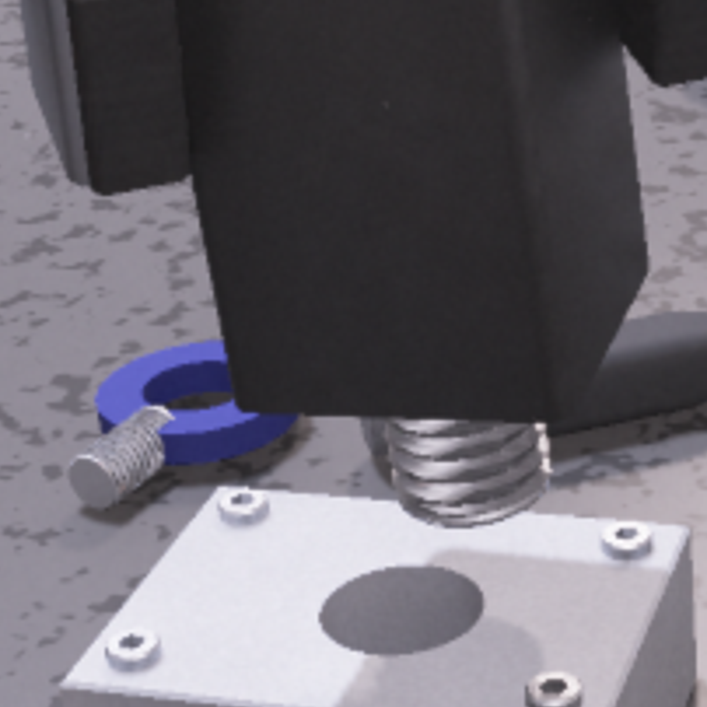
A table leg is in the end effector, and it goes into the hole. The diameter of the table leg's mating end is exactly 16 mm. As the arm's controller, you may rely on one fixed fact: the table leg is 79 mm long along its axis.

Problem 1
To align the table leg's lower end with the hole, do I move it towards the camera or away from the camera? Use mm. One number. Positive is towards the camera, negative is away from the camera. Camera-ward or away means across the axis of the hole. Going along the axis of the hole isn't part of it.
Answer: 4.3

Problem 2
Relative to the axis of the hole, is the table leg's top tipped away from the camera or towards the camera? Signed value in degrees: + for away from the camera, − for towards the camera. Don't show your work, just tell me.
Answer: -1

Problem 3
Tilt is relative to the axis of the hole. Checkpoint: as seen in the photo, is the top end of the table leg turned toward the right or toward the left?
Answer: left

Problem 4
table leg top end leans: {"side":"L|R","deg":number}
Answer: {"side":"L","deg":3}

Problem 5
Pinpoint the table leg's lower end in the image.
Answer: (474,489)

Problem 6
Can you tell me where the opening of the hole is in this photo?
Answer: (401,608)

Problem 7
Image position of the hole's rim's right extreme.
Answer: (484,599)

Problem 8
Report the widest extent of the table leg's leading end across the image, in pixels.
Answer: 145 px

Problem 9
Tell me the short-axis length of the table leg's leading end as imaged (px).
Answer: 73 px

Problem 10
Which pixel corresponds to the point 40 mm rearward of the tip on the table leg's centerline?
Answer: (416,117)

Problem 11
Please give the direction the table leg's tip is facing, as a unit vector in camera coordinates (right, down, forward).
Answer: [0.11, 0.88, 0.47]

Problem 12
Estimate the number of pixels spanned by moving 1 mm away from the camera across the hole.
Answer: 5.4

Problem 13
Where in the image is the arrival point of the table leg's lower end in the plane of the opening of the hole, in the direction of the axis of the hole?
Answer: (482,577)
